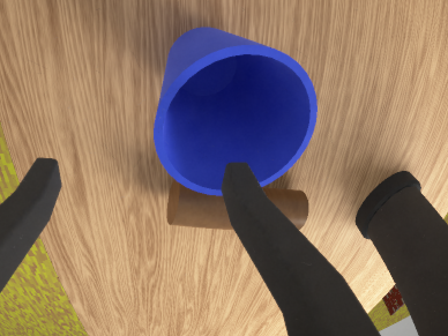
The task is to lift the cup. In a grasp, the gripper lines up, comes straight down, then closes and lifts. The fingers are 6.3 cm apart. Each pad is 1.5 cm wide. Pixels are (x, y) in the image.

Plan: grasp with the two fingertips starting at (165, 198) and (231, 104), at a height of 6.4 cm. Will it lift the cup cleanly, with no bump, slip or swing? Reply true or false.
true
